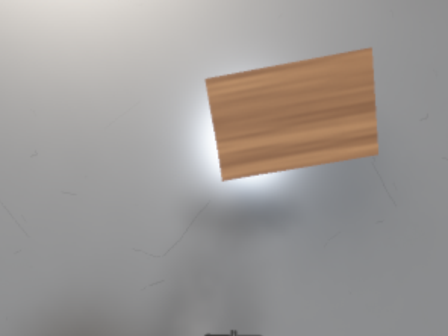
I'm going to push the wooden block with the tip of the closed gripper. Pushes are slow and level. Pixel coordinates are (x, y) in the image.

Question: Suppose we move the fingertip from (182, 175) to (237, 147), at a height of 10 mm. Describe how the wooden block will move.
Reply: It slides along with almost no turn.
